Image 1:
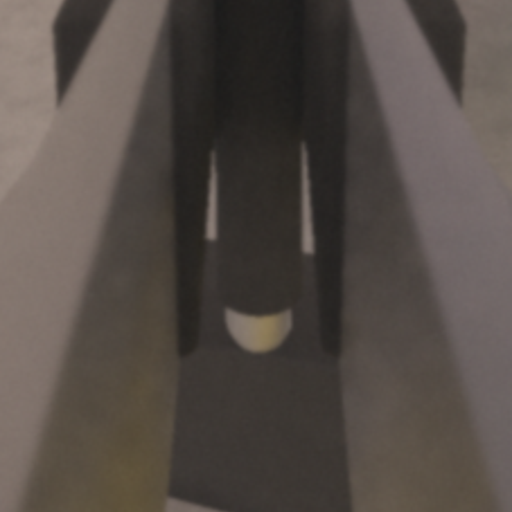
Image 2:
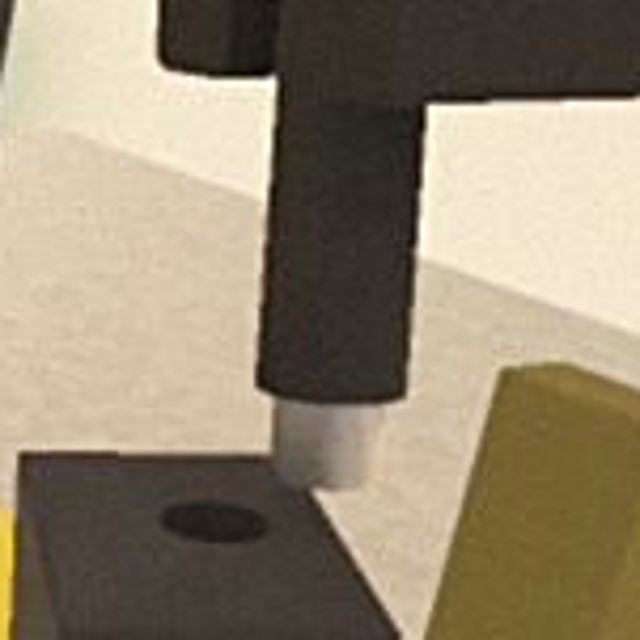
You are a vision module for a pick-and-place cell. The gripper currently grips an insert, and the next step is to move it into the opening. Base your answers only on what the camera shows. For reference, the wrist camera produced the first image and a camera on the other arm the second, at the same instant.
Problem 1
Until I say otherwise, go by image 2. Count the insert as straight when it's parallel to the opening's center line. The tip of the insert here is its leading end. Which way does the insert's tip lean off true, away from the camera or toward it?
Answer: Toward
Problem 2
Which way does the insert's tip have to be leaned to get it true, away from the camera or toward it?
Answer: Away
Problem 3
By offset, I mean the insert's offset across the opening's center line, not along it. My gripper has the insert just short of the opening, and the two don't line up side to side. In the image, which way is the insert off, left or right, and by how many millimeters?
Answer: Right, 5.6 mm
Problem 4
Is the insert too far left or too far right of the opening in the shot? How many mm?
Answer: Right, 5.6 mm
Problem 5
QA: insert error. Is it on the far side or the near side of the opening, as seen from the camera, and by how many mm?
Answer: Far side, 3.1 mm
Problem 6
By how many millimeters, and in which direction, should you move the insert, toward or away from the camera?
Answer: 3.1 mm toward the camera
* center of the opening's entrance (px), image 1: [264, 306]
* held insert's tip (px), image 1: [259, 333]
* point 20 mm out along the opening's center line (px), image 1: [249, 126]
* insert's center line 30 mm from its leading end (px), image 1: [259, 41]
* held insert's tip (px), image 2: [323, 479]
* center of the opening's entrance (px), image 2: [214, 522]
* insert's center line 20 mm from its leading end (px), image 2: [349, 115]
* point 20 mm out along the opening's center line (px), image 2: [242, 161]
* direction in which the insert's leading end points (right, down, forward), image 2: [-0.01, 0.97, 0.25]
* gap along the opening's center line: 1.9 mm
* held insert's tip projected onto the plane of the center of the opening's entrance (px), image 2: [320, 512]
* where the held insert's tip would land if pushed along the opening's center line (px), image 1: [260, 351]
